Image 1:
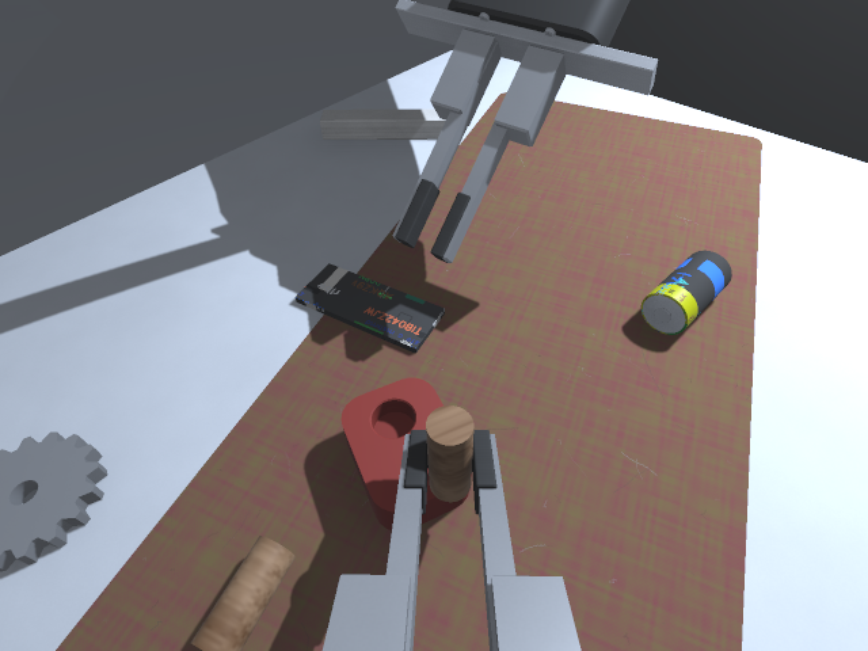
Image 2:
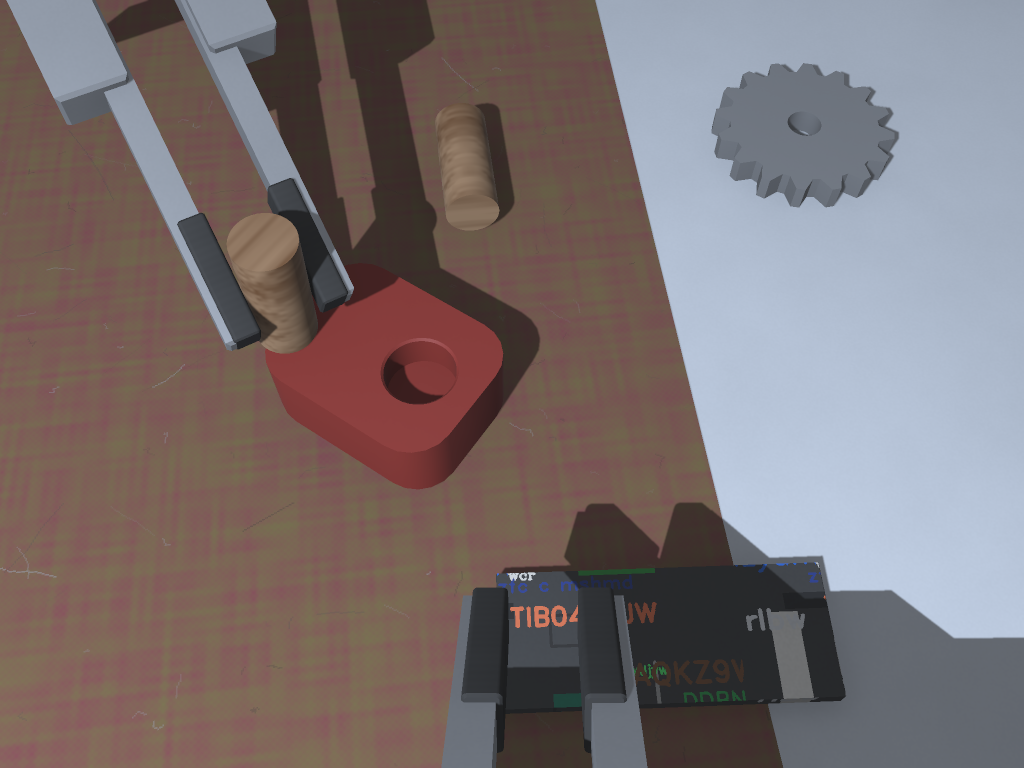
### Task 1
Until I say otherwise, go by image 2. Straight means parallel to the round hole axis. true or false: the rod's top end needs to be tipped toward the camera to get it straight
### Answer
false
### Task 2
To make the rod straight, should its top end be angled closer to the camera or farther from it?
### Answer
It should be angled farther from the camera.
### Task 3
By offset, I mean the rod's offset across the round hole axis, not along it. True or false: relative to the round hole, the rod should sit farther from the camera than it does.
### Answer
False
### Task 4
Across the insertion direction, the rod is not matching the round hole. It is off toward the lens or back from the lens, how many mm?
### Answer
Back from the lens, 22.8 mm.
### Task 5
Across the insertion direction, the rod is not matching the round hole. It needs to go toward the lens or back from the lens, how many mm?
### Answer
Toward the lens, 22.8 mm.
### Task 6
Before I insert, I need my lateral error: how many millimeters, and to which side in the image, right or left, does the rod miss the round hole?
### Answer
30.7 mm, left
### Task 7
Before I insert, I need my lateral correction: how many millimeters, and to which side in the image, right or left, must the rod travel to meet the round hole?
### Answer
30.7 mm, right
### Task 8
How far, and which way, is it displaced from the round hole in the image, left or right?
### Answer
30.7 mm left
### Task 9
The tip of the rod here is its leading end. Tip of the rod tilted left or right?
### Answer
Left
